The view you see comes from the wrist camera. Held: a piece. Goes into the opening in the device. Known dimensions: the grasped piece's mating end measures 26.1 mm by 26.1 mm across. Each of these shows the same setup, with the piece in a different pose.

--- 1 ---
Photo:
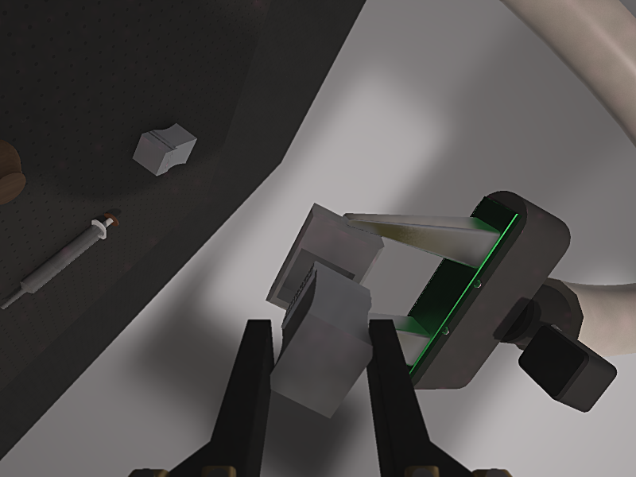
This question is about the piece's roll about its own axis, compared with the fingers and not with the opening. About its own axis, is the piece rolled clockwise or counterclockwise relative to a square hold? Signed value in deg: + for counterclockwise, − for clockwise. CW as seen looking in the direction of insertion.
-29

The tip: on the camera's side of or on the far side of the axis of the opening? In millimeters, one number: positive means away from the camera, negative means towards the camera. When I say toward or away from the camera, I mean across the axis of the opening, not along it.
2

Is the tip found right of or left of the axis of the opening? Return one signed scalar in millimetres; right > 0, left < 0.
6

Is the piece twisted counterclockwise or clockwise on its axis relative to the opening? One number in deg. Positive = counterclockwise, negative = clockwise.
-2
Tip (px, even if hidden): (327, 298)

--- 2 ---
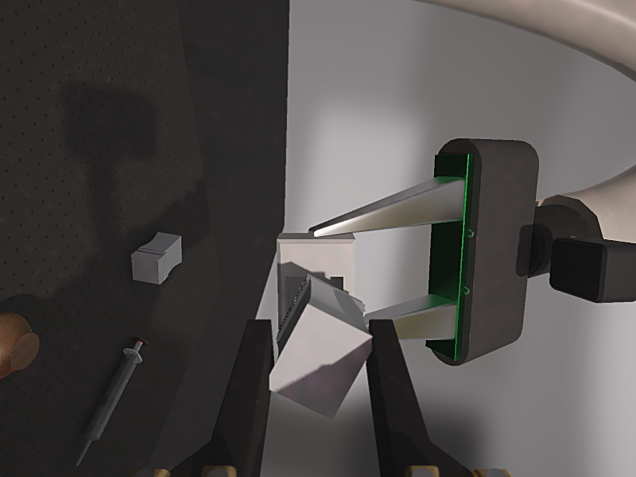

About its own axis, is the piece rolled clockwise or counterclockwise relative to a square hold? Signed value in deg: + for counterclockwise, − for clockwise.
-27

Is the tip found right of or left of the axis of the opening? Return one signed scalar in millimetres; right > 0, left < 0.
3

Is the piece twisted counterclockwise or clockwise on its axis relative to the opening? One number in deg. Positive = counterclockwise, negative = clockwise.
-27
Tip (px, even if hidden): (320, 312)

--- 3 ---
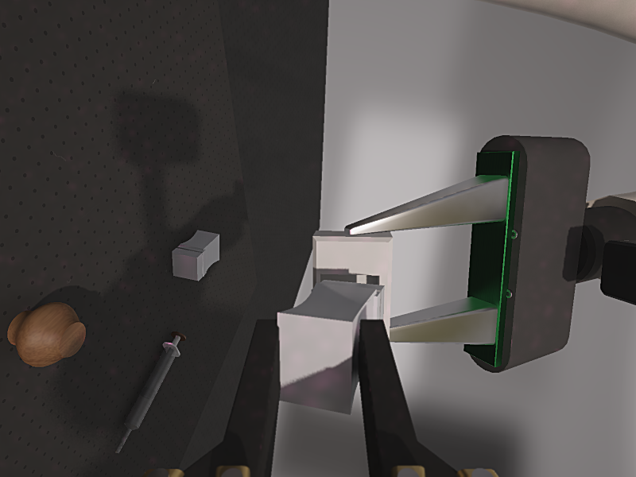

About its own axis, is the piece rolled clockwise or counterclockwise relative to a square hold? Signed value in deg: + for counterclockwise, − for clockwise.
0

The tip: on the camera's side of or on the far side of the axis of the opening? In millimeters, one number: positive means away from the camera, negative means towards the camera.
0

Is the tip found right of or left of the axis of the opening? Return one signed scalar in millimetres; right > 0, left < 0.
2

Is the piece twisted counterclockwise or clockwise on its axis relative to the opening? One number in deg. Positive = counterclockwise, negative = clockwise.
0
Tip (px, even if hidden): (353, 311)

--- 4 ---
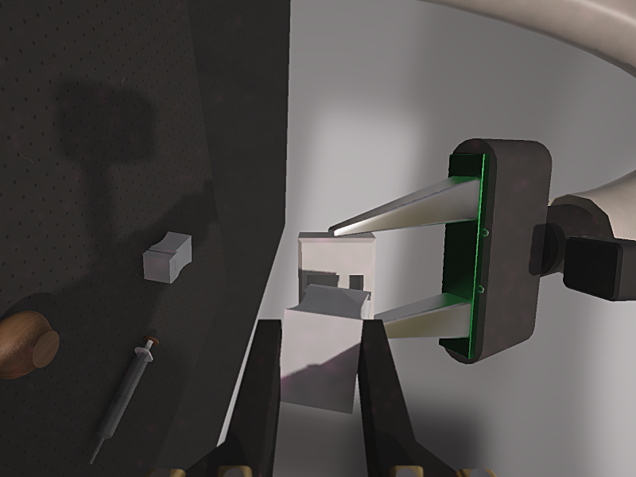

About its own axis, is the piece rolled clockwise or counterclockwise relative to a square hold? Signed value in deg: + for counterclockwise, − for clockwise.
-6

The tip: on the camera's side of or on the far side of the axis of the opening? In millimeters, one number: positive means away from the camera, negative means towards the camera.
2

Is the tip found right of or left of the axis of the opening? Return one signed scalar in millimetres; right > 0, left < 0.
1

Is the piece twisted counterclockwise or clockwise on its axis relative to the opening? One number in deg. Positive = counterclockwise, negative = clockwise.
-5
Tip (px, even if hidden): (338, 316)

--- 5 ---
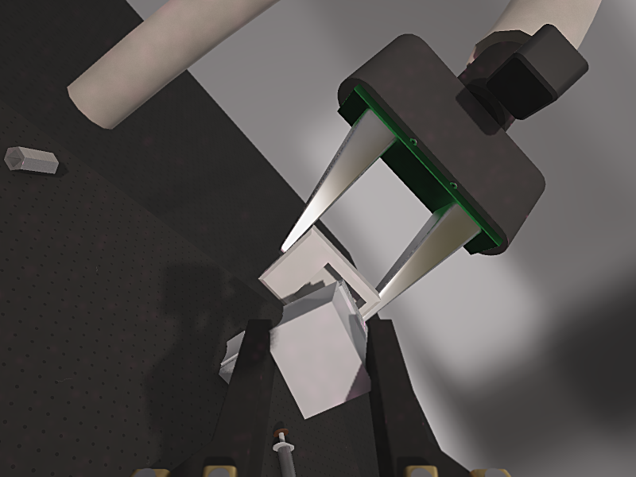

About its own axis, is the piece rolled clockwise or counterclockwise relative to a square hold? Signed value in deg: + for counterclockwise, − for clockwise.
26

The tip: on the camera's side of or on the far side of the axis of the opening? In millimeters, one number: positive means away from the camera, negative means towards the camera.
2

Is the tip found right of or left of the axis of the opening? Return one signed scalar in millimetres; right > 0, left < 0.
2

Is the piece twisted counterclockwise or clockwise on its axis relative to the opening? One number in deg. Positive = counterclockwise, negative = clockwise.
-17
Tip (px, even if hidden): (329, 317)

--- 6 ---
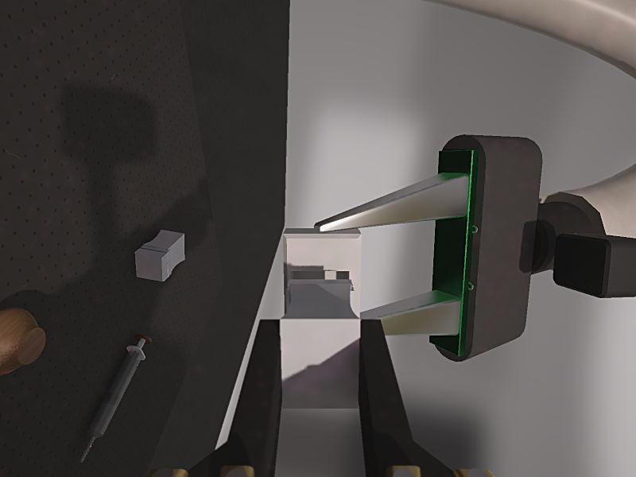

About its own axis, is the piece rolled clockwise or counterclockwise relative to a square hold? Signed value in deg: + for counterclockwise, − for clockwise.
0

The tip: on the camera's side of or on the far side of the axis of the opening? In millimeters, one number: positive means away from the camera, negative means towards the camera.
0

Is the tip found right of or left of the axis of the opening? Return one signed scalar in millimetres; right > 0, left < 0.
0

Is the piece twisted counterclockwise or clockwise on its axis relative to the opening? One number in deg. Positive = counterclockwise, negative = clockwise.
0
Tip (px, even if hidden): (320, 307)

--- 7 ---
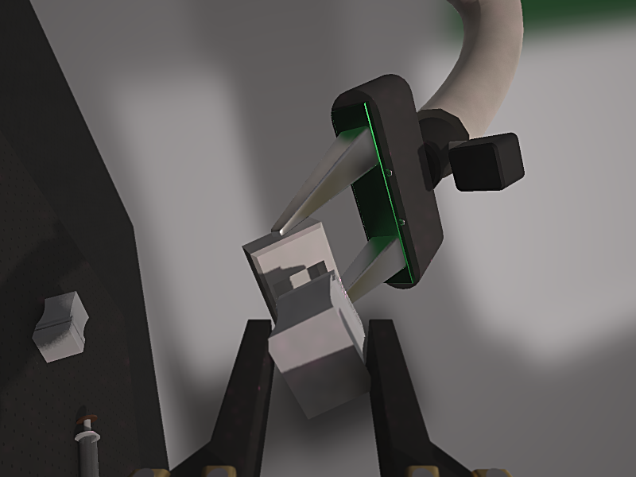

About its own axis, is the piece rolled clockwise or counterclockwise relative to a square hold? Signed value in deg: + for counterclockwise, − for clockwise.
27

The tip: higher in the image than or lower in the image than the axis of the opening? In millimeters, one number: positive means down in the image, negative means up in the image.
0

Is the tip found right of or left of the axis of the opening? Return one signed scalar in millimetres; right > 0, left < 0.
0

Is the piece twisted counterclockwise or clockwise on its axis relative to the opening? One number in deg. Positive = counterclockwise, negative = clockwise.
7
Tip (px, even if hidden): (320, 307)

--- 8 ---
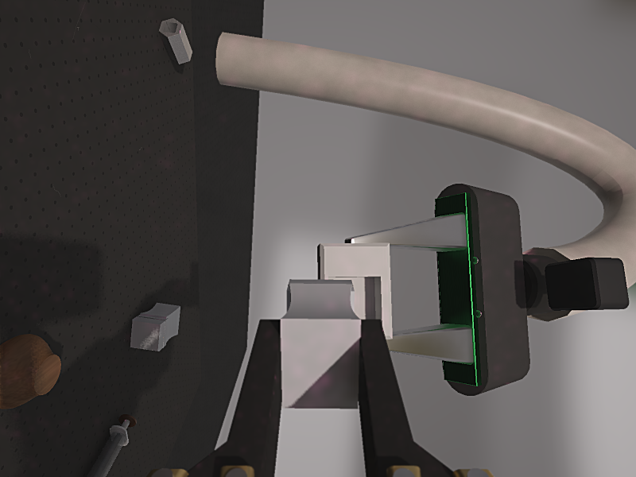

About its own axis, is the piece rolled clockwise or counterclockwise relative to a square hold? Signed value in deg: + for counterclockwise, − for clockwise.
-1

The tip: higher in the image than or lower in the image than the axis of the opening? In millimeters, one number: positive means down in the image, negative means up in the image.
1

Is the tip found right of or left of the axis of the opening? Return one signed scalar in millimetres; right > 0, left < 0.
-19

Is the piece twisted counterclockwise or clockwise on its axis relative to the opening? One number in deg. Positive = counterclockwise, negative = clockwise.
-1
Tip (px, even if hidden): (320, 307)
